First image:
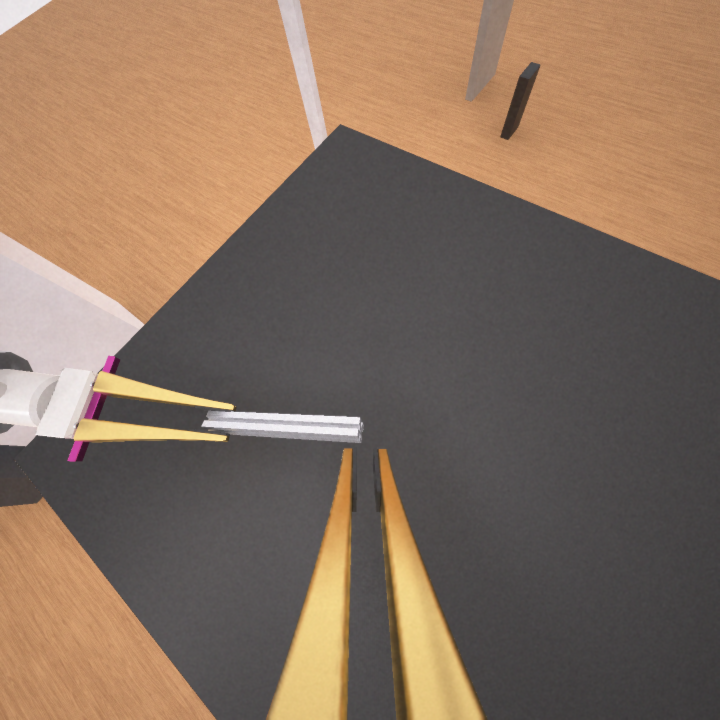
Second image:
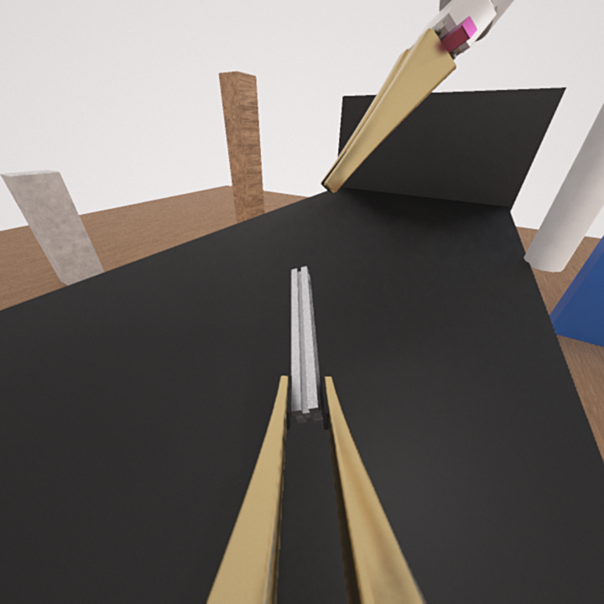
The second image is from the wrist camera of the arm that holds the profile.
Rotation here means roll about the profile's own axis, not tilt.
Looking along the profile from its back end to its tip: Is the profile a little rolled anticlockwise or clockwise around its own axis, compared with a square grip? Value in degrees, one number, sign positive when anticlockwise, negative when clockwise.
16

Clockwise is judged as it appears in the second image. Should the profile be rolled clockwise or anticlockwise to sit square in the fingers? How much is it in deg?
16° clockwise

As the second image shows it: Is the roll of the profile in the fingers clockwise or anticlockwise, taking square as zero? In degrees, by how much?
16° anticlockwise

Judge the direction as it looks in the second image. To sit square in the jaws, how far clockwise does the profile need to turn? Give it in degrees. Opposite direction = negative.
16
